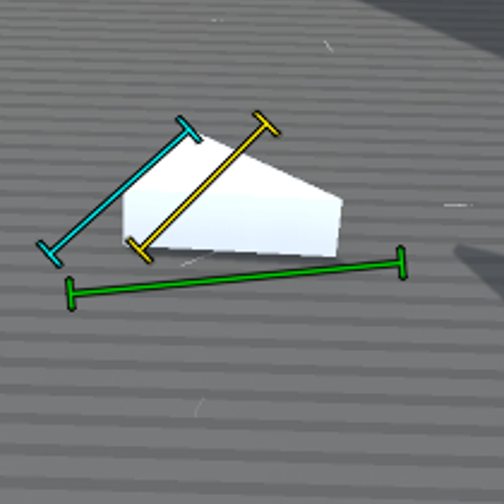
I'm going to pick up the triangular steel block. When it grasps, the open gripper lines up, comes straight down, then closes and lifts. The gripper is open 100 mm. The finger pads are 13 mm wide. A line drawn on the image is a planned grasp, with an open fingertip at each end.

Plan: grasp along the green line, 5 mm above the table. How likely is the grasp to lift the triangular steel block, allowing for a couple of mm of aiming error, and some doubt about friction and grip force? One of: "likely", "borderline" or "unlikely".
unlikely
